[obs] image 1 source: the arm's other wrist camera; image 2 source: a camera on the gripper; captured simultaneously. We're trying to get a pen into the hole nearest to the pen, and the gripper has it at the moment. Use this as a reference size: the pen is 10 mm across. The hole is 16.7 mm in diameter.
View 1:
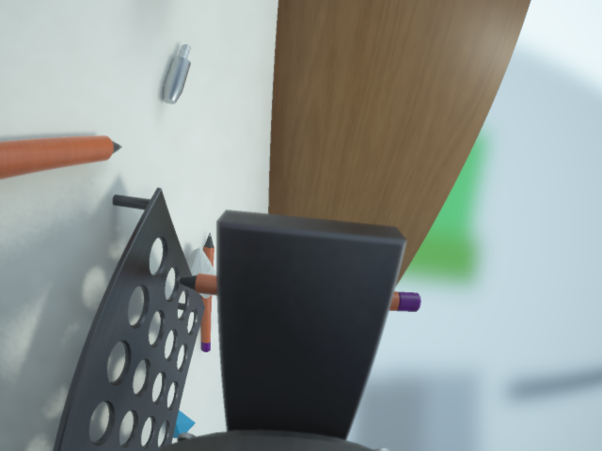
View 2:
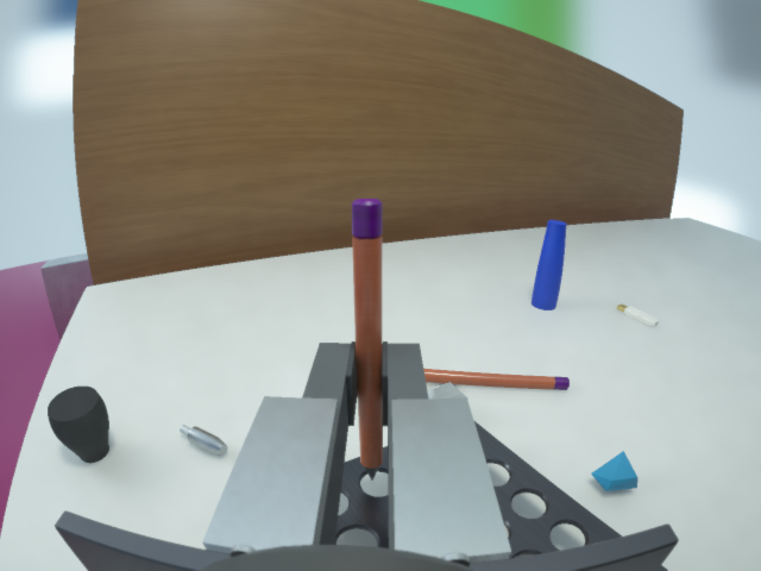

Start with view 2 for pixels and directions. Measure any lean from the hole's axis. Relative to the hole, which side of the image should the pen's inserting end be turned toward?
Left
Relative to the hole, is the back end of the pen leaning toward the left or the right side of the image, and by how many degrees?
Toward the left side, 1.8 degrees
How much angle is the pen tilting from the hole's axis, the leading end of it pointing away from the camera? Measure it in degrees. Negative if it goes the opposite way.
-2.5
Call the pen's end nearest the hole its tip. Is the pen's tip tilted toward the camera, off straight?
Yes.
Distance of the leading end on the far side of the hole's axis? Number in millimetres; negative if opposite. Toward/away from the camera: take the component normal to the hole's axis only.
-0.1
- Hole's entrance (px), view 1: [172, 284]
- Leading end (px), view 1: [174, 279]
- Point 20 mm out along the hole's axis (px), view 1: [209, 291]
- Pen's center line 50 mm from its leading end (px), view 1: [273, 292]
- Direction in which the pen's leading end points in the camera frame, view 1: [-0.99, -0.10, -0.03]
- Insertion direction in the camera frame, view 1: [-0.99, -0.14, 0.00]
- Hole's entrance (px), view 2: [378, 481]
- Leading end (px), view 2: [372, 479]
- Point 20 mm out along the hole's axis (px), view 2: [379, 452]
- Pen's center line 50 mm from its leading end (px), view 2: [369, 391]
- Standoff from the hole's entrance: 1.4 mm
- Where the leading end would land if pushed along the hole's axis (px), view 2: [372, 481]
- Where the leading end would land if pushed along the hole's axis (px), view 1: [172, 279]
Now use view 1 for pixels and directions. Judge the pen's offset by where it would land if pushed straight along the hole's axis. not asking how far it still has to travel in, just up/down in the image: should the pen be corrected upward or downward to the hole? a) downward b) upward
a
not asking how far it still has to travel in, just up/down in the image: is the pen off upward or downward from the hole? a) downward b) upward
b
